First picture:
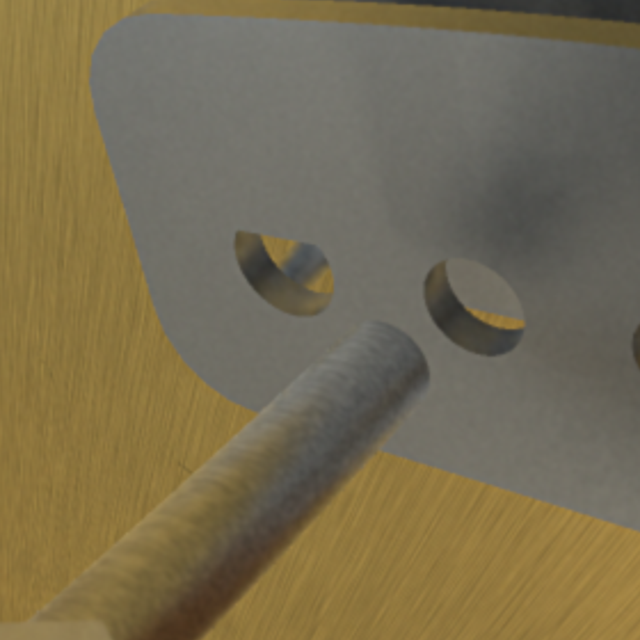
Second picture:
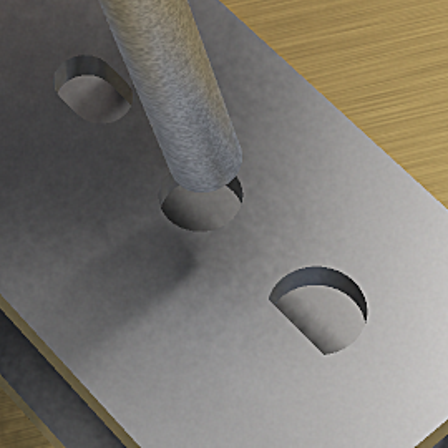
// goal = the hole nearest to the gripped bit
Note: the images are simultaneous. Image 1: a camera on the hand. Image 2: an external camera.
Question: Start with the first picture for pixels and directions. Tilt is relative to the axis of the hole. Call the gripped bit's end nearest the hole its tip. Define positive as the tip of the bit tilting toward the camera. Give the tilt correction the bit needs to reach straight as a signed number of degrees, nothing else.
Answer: 10
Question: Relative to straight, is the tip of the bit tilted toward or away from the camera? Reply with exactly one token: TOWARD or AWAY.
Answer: AWAY
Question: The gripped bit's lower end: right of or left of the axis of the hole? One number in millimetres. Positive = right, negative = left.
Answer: -2.4
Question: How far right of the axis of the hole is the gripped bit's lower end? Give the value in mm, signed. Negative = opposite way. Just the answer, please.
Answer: -2.4
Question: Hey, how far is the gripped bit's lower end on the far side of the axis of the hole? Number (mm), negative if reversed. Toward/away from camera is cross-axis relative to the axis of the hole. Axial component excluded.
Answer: 0.9
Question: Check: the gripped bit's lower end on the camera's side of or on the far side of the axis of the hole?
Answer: far side
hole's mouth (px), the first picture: (473, 308)
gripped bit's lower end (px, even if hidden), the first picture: (388, 363)
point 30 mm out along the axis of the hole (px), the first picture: (271, 543)
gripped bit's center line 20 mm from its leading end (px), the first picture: (256, 496)
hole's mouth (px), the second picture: (200, 195)
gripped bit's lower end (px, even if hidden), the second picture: (207, 164)
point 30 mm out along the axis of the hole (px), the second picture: (194, 39)
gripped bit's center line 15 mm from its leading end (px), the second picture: (179, 91)
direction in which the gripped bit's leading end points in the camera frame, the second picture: [0.17, 0.58, 0.80]
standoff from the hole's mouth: 10.1 mm
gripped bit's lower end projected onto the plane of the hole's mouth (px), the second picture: (209, 212)
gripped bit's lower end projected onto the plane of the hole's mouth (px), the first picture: (447, 294)
